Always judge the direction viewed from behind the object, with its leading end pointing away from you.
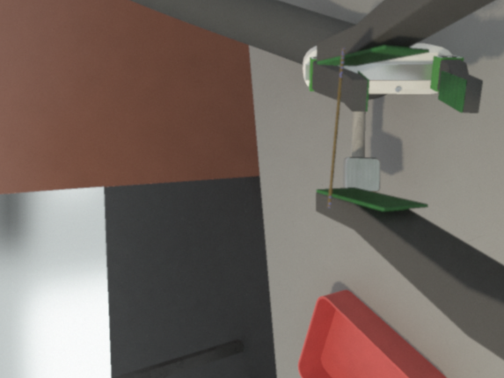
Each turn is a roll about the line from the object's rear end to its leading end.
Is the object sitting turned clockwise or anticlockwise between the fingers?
Clockwise
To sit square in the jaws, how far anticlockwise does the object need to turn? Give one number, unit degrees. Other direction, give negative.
+5
